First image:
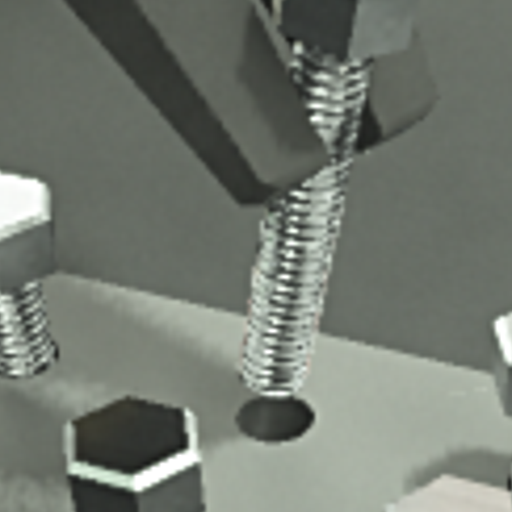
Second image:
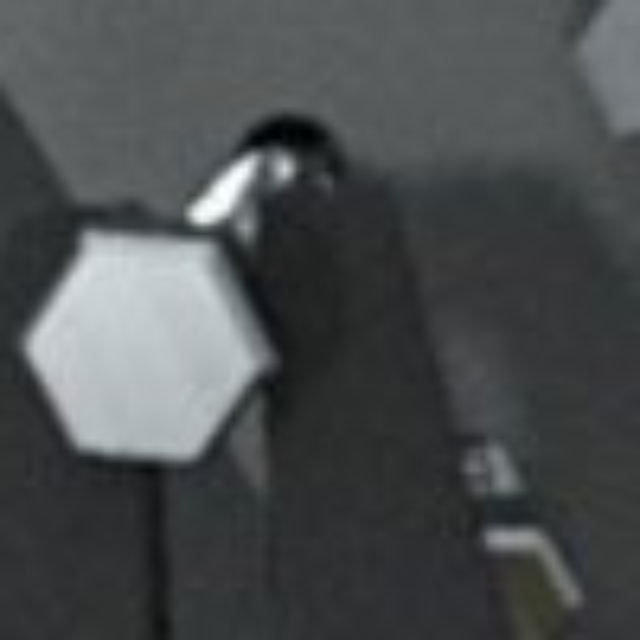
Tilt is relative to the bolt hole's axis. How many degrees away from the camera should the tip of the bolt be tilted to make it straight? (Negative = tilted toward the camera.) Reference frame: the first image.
-4°
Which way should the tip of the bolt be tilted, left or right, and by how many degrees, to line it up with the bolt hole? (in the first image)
Right, 11 degrees
